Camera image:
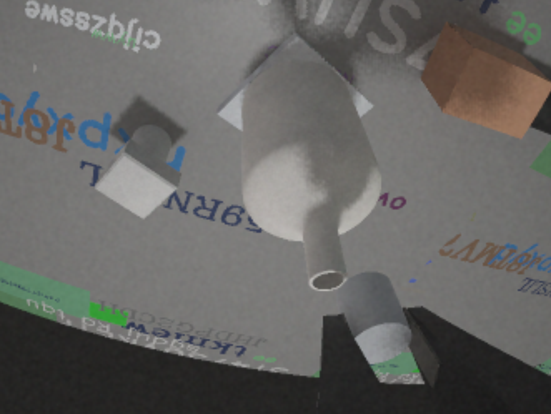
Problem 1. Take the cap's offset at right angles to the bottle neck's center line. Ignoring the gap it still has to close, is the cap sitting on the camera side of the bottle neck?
Yes

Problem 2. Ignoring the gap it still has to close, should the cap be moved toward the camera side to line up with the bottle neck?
No

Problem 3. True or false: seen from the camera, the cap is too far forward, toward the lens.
True

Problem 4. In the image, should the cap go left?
Yes

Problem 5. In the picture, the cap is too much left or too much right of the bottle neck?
Too much right

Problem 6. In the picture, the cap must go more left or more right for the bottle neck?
More left

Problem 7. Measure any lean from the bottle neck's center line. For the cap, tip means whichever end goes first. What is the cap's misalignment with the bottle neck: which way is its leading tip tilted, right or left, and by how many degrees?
Left, 3.9 degrees

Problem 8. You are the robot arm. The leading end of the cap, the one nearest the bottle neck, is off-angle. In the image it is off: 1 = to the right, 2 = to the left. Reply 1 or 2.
2

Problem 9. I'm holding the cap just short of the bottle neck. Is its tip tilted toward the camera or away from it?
Away from the camera.

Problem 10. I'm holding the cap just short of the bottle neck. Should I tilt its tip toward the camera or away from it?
Toward the camera.
